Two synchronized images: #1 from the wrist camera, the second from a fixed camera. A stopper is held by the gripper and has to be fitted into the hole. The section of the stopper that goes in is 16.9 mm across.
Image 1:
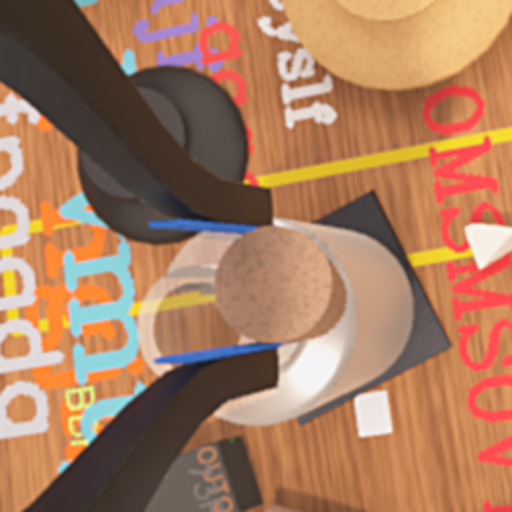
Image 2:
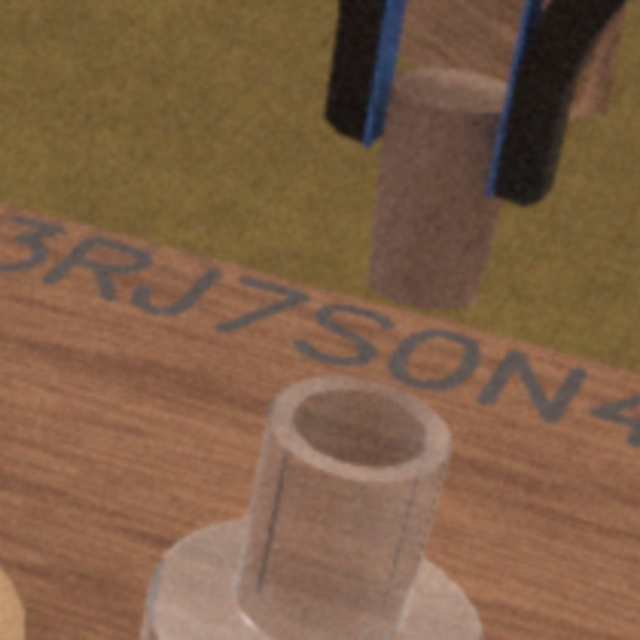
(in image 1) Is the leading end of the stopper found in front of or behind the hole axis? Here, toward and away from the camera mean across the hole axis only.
in front
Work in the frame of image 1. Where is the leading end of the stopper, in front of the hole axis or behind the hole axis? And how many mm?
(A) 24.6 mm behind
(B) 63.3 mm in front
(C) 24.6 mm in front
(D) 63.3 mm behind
C
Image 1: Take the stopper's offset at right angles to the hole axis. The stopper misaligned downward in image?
No
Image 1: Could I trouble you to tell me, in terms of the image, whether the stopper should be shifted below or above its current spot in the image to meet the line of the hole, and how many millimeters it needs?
Below, 3.3 mm
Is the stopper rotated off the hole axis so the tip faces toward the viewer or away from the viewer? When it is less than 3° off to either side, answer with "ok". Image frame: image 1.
away
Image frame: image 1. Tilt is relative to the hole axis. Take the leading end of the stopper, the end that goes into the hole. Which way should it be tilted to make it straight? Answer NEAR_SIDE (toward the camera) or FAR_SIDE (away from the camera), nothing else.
NEAR_SIDE
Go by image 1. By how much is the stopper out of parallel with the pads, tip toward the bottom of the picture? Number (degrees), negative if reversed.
6
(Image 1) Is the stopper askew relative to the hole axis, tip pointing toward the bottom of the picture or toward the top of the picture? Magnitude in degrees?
down, 5°
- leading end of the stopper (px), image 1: [305, 298]
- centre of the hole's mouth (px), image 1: [196, 328]
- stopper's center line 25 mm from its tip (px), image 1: [276, 285]
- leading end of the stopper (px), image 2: [422, 287]
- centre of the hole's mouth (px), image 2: [360, 427]
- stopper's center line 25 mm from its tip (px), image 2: [455, 110]
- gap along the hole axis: 8.4 mm
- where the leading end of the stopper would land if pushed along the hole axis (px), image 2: [409, 339]
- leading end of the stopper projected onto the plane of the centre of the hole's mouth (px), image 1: [318, 296]
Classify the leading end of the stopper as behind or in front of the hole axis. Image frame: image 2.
behind
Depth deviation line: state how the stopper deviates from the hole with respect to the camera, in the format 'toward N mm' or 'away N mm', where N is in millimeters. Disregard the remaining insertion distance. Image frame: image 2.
away 24.5 mm
